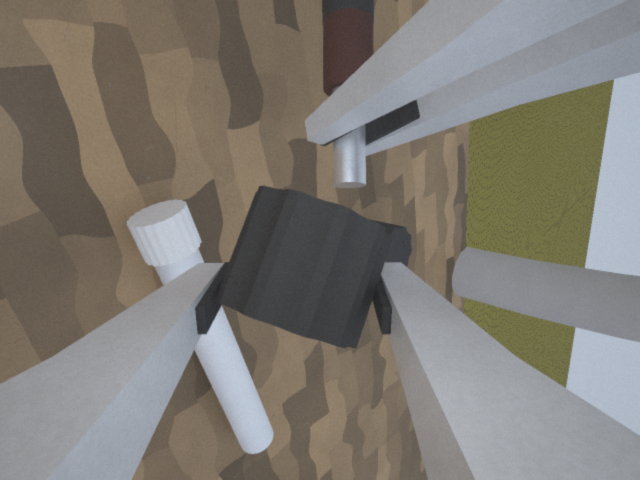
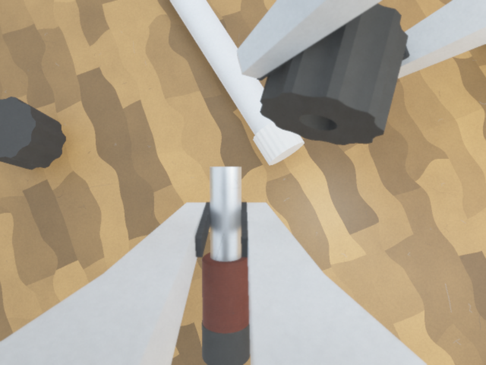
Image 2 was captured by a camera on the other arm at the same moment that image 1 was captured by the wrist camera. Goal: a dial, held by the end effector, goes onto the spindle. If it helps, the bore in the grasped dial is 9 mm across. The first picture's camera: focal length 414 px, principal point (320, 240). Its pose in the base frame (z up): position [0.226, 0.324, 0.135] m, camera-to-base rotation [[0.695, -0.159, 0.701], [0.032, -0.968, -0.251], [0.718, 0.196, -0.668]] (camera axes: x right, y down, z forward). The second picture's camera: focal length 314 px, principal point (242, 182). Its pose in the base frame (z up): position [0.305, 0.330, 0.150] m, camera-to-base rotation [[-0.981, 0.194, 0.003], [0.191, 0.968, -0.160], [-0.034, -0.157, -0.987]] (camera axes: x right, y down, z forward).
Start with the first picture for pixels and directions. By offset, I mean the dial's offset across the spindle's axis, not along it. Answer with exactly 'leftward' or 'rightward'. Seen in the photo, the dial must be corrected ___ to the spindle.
rightward
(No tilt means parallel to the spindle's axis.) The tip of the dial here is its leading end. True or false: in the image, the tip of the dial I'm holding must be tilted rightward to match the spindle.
False
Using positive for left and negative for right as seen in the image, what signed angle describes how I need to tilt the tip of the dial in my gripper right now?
19°
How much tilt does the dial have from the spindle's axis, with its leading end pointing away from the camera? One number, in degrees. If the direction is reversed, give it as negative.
6
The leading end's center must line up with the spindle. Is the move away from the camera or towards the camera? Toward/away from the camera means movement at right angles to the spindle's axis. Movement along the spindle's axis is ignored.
away
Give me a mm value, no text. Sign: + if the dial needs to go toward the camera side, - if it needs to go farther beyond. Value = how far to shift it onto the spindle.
-24.5
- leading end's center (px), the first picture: (323, 215)
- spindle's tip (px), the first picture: (349, 185)
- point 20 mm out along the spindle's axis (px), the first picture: (349, 262)
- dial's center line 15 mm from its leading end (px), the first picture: (298, 286)
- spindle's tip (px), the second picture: (225, 166)
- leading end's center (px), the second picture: (317, 122)
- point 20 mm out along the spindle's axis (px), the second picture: (225, 92)
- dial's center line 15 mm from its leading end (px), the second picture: (334, 63)
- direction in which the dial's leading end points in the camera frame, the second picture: [-0.29, 0.95, -0.11]
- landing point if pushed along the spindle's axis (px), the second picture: (316, 168)
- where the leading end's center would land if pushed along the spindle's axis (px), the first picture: (323, 163)
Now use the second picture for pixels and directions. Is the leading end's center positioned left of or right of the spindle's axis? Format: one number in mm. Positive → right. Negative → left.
23.0
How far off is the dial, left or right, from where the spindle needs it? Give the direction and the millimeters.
23.0 mm right
